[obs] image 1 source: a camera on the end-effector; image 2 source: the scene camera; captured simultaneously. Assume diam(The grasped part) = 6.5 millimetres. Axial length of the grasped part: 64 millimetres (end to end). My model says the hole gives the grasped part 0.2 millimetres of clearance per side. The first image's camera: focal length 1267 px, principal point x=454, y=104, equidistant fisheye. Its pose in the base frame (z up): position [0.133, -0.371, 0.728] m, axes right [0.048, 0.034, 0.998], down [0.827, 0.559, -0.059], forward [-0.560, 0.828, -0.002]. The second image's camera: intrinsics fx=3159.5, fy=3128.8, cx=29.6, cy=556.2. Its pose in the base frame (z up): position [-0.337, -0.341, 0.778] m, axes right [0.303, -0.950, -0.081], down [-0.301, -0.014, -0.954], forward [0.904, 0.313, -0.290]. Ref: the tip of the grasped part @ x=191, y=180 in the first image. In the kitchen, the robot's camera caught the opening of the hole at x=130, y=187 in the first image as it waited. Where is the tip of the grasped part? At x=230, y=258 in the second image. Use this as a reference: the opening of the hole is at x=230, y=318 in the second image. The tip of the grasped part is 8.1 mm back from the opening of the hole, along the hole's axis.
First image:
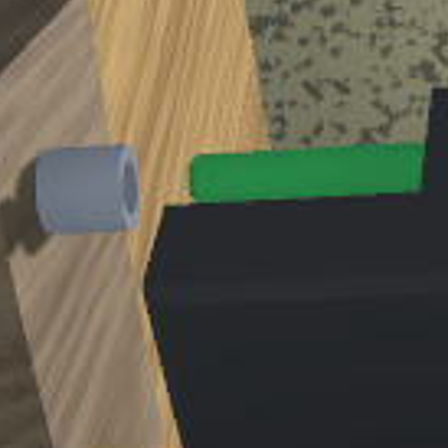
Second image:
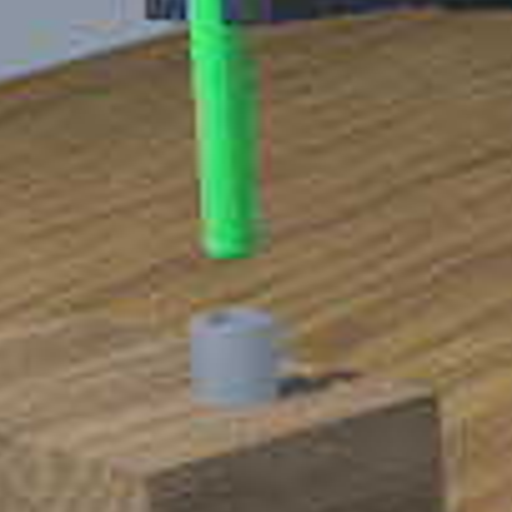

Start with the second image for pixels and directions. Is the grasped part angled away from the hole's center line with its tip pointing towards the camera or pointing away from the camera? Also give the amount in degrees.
0°
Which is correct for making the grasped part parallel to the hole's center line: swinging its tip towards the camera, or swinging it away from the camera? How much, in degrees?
0°
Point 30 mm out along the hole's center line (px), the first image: x=364, y=175
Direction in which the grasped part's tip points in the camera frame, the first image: [-1.00, 0.06, 0.00]
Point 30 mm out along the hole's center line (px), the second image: x=216, y=91
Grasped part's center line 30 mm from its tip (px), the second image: x=215, y=27
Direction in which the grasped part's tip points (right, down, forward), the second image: [0.08, 0.95, 0.29]
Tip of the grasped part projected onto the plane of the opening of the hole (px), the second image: x=234, y=318
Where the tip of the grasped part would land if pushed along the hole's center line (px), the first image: x=129, y=183
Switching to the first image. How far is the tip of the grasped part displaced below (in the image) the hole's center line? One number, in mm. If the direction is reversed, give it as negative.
-0.5
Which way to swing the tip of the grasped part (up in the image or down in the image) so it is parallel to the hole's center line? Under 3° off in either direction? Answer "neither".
neither
